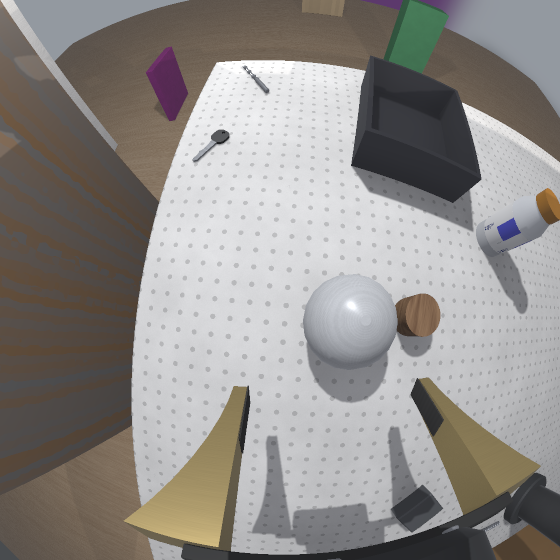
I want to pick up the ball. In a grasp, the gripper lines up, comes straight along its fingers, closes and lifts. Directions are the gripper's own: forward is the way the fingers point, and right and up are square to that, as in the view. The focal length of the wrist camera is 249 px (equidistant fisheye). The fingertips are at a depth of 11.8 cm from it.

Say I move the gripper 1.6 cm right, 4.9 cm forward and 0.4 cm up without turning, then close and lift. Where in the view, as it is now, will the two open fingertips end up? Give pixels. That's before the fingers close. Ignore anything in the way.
[281, 338] and [405, 334]

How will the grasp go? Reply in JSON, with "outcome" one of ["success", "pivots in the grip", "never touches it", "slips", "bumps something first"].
{"outcome": "success"}

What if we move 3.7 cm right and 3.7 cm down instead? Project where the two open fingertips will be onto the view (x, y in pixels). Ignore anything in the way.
[313, 435] and [439, 417]

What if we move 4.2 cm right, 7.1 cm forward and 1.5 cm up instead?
[317, 310] and [423, 308]
